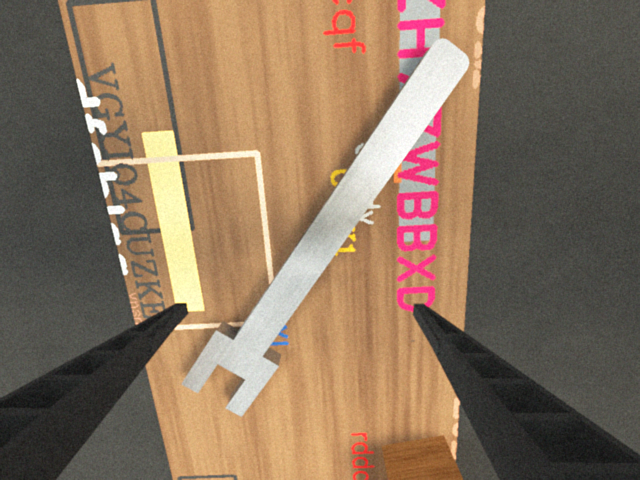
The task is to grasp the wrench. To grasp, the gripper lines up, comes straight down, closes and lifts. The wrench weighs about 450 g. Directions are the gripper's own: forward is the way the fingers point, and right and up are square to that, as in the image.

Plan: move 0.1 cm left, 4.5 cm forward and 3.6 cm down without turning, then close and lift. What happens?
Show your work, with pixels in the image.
Open fingertips: (226, 327) and (385, 328)
Their height above the table: 0.6 cm
Way in: a finger hits the wrench at (222, 336).
Answer: A finger hits the wrench on the way in.
